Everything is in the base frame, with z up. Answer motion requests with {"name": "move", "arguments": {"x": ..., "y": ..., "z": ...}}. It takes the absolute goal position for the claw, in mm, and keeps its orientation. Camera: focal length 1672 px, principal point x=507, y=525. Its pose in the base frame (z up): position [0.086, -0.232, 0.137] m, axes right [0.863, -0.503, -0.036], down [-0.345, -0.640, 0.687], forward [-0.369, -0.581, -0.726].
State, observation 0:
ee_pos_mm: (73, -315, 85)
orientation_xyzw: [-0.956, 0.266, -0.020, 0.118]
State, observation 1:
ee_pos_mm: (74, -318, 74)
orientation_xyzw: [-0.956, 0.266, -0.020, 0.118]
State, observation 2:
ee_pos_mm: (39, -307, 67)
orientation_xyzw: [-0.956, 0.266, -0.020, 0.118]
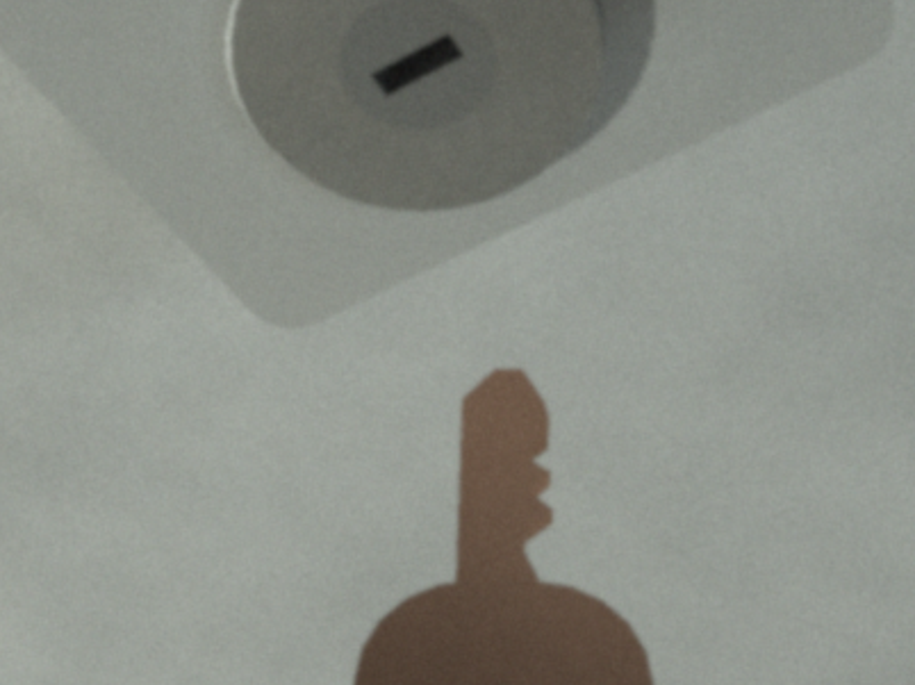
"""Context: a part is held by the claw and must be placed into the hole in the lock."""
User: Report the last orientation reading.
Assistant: [-0.956, 0.266, -0.020, 0.118]
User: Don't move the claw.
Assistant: {"name": "move", "arguments": {"x": 39, "y": -307, "z": 67}}
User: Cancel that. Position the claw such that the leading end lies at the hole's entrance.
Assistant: {"name": "move", "arguments": {"x": 38, "y": -292, "z": 42}}
